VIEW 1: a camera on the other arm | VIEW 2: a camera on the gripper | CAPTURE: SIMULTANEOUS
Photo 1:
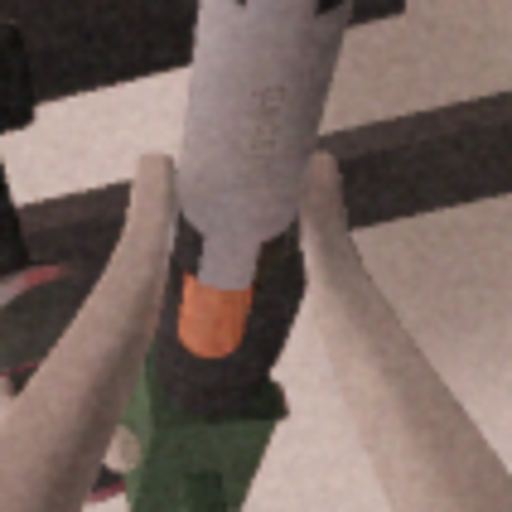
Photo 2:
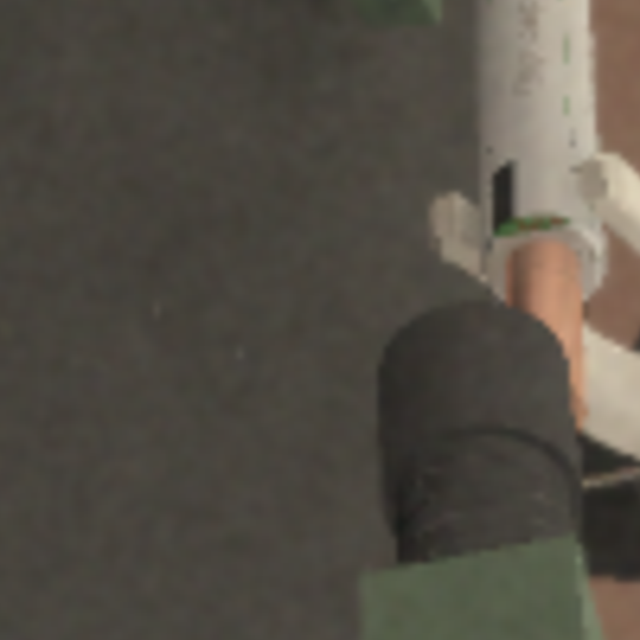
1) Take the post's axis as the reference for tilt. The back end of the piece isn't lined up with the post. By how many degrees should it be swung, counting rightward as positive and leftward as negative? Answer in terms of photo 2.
-2°

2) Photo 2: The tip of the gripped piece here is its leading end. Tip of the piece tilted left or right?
Left

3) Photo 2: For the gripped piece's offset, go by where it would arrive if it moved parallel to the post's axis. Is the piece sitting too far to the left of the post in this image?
Yes

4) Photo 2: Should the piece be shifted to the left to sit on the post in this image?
No

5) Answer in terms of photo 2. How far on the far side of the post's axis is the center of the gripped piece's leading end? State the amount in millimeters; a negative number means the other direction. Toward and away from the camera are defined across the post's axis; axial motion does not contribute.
-8.8

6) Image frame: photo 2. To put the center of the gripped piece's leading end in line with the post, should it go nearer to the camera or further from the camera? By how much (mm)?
further, 8.8 mm

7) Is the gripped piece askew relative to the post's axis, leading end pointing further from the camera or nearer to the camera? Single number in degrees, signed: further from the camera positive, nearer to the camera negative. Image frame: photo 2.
0

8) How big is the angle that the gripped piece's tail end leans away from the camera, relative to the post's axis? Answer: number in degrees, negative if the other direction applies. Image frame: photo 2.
0

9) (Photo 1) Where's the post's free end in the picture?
(210, 328)

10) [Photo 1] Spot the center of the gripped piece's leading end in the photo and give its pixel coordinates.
(238, 267)

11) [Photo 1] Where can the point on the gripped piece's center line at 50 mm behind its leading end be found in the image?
(193, 418)

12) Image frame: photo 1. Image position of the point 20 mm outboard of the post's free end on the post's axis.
(198, 393)

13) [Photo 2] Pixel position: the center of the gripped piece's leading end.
(473, 374)

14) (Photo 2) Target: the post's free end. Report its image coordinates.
(547, 414)

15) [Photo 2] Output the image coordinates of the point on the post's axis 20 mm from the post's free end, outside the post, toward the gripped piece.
(553, 557)

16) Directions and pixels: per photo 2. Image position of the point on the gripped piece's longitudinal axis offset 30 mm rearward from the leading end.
(488, 600)

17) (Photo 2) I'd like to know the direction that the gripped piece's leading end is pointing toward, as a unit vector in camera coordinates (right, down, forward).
[-0.05, -0.79, 0.61]

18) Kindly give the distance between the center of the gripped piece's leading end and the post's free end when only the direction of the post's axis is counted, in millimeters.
3.3 mm

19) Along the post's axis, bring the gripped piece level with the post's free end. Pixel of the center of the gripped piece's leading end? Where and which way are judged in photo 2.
(473, 351)

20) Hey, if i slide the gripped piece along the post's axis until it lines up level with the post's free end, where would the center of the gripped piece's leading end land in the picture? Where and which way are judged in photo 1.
(241, 255)
